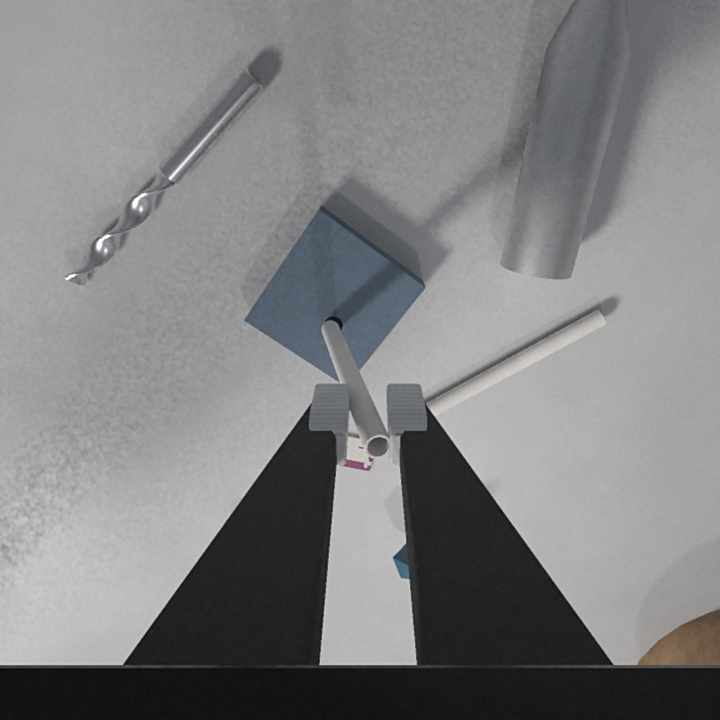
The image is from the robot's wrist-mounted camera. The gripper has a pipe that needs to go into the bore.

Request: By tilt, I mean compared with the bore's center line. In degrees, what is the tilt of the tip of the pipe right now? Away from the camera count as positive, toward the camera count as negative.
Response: +3°

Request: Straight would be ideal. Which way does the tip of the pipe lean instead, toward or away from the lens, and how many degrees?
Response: Away from the lens, 3°

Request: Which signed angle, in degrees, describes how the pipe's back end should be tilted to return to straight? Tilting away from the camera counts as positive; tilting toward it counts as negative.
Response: +3°

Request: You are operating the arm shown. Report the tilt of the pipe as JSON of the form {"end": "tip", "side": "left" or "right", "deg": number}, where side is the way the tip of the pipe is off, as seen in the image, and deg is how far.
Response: {"end": "tip", "side": "left", "deg": 11}

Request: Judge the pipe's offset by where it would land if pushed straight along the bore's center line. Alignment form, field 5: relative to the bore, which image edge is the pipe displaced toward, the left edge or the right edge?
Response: Left edge
